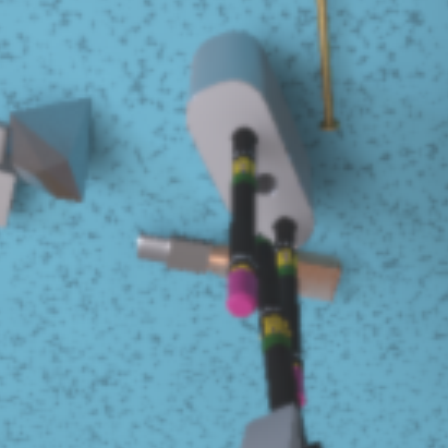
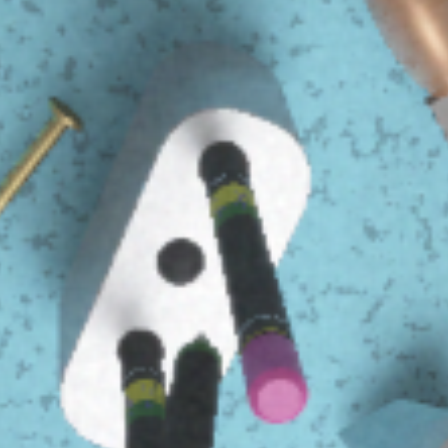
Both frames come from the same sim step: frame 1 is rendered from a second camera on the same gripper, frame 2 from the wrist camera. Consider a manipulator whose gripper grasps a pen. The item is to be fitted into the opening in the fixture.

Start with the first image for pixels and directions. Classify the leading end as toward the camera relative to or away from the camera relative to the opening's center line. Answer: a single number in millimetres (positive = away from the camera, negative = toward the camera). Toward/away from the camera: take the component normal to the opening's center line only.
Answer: 0.7
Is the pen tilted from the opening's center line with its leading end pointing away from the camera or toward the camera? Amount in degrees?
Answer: 7 degrees away
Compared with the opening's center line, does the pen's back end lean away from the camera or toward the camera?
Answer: toward
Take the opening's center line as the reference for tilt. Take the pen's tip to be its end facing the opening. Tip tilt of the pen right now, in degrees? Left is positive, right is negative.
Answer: +3°
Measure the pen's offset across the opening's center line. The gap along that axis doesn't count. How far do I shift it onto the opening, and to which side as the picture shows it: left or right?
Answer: 1.8 mm to the right
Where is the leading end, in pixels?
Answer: [260, 233]
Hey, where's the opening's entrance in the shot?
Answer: [265, 184]
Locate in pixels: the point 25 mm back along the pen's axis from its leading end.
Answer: [265, 271]
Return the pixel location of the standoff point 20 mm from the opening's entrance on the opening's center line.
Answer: [265, 217]
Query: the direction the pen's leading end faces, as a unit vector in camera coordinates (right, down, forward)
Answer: [-0.09, -0.60, 0.80]
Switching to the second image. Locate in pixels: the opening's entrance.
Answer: [180, 262]
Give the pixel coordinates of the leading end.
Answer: [202, 333]
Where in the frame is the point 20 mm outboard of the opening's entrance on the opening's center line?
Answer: [188, 308]
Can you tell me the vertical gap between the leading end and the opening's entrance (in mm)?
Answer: 27.9
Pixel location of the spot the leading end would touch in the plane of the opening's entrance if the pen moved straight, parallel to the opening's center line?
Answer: [191, 266]
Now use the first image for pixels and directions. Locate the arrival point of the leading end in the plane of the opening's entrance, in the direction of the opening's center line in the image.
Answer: [259, 186]
